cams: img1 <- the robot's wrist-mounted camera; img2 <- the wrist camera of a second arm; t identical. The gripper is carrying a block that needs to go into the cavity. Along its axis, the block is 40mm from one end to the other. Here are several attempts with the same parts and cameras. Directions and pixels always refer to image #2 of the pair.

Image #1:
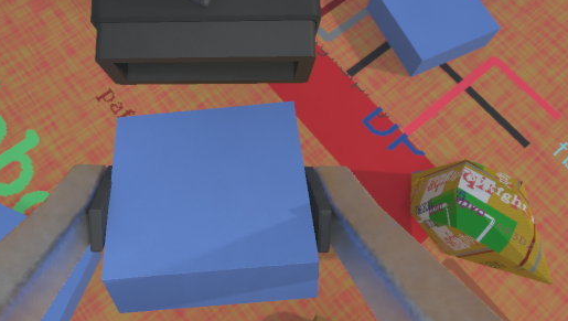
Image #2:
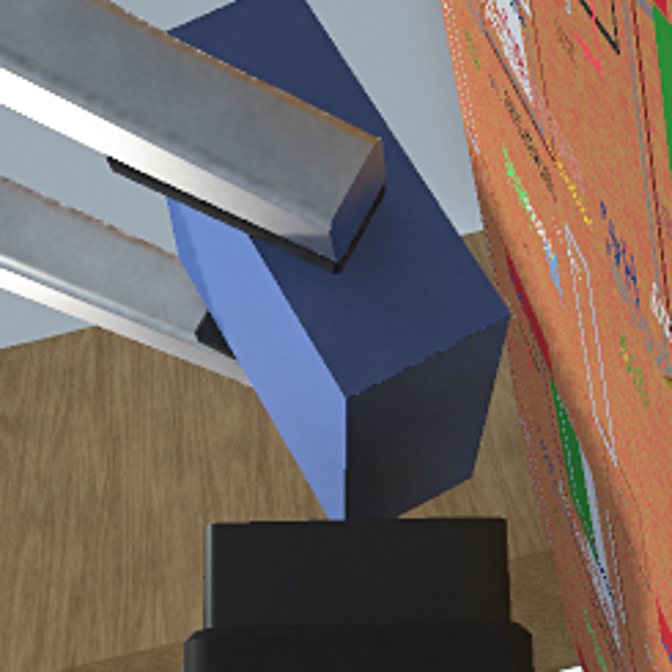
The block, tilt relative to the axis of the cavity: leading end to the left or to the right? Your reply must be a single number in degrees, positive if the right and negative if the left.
28
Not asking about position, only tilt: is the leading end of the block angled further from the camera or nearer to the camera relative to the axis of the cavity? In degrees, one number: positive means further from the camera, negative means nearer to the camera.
-4
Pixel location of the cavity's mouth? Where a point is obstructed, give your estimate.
(357, 579)

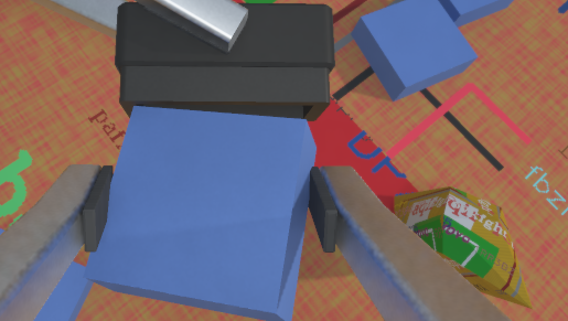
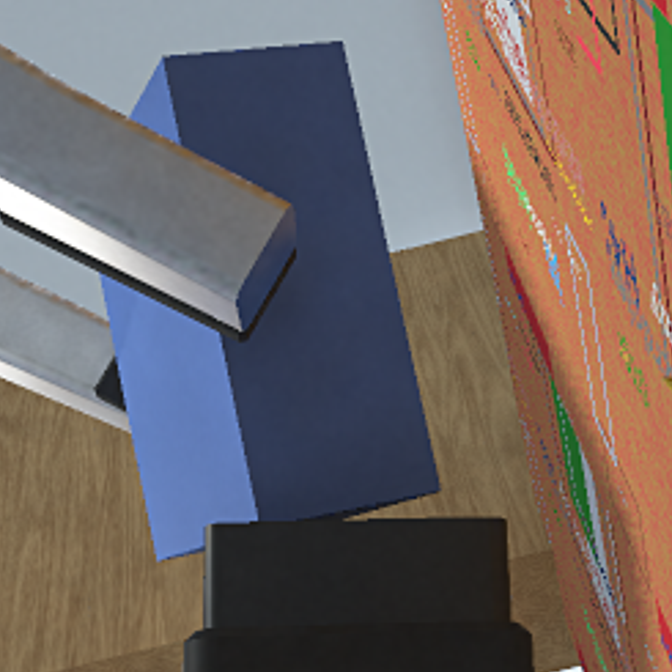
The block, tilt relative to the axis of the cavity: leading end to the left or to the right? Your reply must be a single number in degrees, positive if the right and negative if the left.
11
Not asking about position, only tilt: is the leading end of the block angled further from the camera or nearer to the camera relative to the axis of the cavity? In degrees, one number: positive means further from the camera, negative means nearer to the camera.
12
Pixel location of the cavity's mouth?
(357, 579)

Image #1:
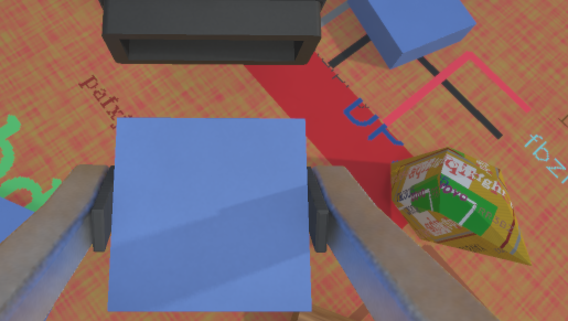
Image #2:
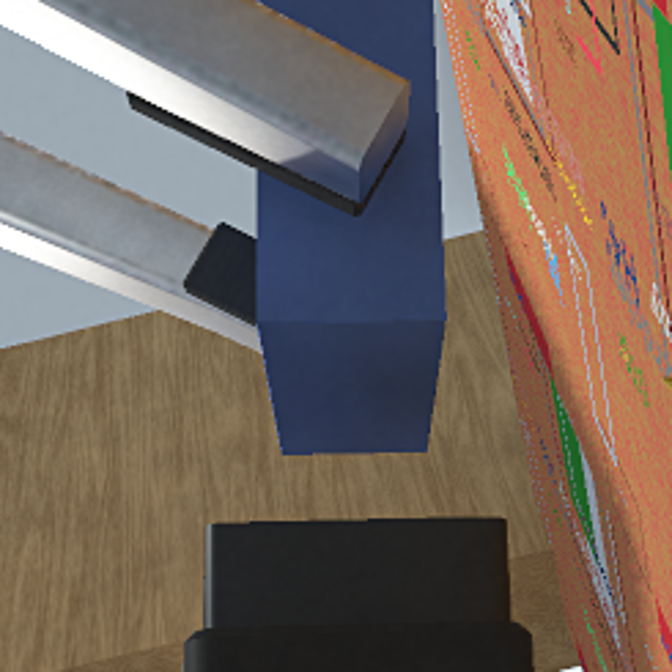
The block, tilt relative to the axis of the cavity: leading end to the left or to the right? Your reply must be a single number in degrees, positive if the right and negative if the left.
0
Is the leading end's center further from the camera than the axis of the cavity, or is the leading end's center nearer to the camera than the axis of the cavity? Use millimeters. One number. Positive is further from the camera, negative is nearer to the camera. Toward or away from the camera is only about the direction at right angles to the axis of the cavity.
0
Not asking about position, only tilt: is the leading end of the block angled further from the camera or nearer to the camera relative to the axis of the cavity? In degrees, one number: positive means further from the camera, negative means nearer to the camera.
0
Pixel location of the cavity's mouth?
(357, 579)

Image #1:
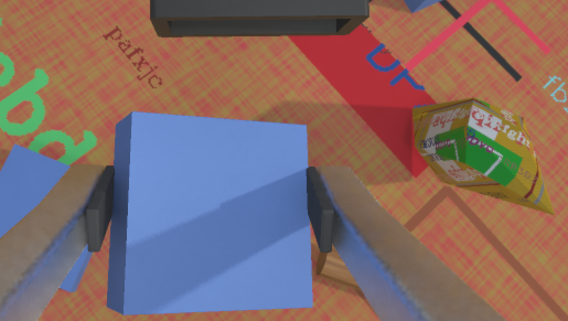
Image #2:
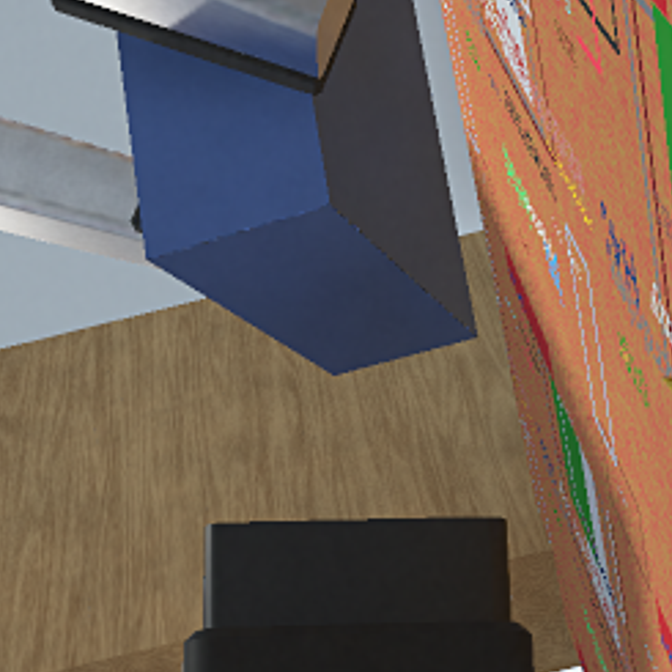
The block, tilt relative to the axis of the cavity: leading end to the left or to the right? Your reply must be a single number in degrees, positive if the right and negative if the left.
8
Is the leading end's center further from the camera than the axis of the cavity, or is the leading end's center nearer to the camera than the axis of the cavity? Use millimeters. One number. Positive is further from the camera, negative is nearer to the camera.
-11
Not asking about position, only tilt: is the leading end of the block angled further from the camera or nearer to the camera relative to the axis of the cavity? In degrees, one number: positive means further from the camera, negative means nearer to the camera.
1
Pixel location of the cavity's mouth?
(357, 579)

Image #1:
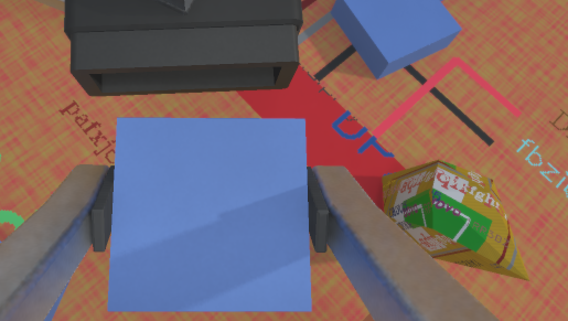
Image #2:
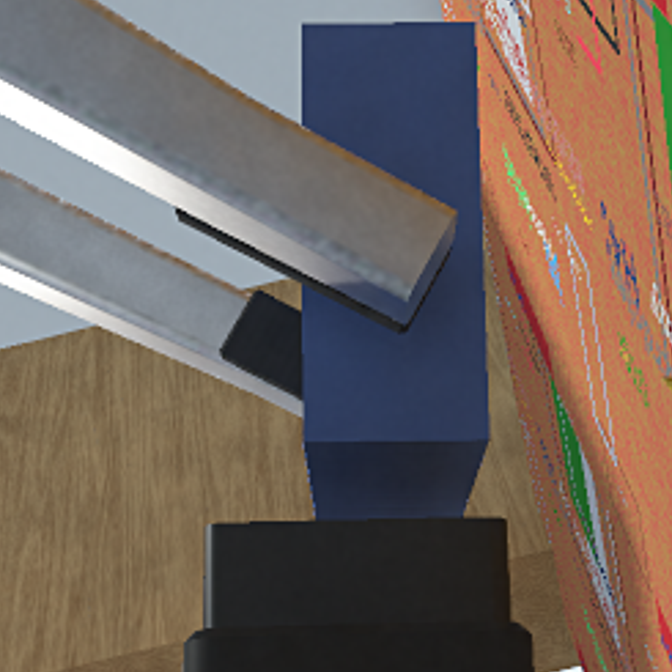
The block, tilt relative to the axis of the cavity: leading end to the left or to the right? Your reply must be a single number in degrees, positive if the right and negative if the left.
-1
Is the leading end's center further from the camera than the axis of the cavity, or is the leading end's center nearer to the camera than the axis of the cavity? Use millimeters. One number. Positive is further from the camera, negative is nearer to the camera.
5
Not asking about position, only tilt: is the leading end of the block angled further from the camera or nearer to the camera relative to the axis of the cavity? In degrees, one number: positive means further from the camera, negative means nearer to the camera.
3
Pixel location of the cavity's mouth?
(357, 579)
